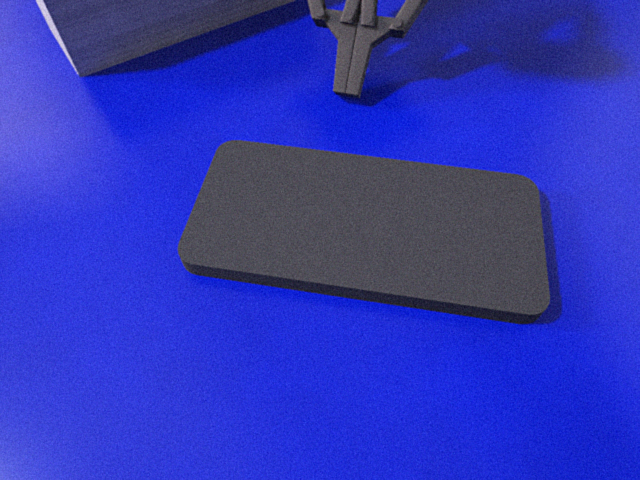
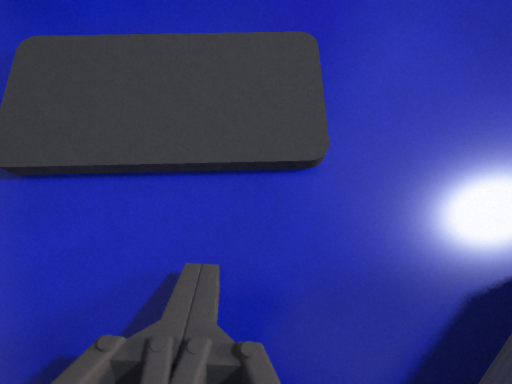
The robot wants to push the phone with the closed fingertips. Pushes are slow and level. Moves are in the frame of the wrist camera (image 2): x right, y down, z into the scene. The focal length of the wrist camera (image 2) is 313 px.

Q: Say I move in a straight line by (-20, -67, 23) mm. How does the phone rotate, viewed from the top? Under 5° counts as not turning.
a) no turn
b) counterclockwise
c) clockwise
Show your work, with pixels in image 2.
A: The push goes from (202, 274) to (168, 120).
In image 2, it goes mostly up.
The center of mass is at (166, 99).
The push's line passes through the center of mass.
Pushing up, through the center of mass, slides it with almost no turn.
Answer: a
